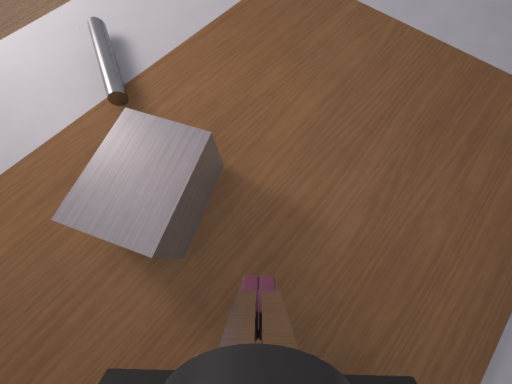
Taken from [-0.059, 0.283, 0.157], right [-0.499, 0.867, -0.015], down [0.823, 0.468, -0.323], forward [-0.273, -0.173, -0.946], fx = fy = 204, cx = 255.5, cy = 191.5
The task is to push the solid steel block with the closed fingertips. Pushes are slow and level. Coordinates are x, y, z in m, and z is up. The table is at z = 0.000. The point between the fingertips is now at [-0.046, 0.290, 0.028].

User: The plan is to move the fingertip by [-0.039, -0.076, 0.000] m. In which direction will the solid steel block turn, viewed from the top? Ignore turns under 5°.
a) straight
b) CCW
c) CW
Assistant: b

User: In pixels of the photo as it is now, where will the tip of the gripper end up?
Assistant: [191, 174]
